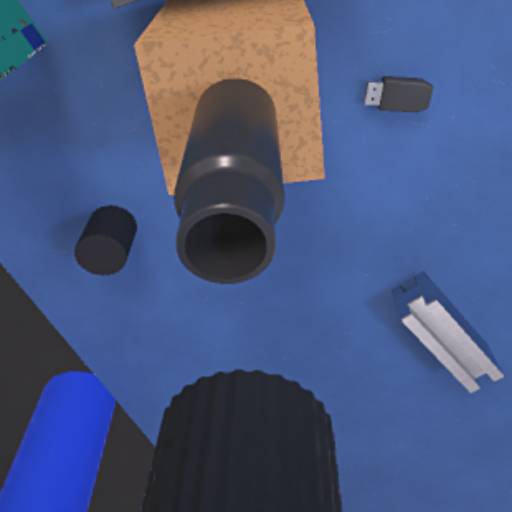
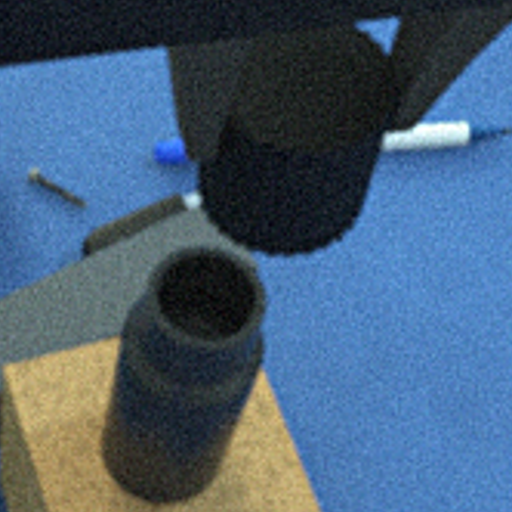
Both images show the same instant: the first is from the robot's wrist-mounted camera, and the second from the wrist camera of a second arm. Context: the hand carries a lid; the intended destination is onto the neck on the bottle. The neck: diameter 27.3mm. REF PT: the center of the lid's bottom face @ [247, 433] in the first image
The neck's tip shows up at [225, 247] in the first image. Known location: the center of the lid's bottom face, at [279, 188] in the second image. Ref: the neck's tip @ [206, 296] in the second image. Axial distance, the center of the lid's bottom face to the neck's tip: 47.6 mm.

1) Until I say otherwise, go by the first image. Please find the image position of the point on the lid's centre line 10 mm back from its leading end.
[243, 490]

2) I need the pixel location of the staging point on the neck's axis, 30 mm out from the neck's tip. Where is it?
[218, 339]

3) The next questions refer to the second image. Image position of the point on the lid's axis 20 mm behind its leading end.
[295, 120]

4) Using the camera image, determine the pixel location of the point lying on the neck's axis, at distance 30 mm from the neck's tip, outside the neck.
[228, 223]

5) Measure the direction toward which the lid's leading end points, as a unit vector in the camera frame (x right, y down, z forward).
[0.04, 0.48, 0.88]

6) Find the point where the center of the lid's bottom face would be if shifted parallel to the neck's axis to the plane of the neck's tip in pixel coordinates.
[238, 309]

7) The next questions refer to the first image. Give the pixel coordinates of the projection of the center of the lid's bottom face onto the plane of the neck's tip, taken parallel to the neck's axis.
[249, 259]

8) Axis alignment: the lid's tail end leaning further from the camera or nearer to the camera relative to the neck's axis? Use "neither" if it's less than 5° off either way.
neither

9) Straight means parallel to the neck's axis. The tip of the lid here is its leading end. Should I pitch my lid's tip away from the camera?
No.

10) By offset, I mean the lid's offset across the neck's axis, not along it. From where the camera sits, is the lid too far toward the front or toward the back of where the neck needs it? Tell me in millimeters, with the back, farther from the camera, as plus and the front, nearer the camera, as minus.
+4.0 mm

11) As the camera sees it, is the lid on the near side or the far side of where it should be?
the far side
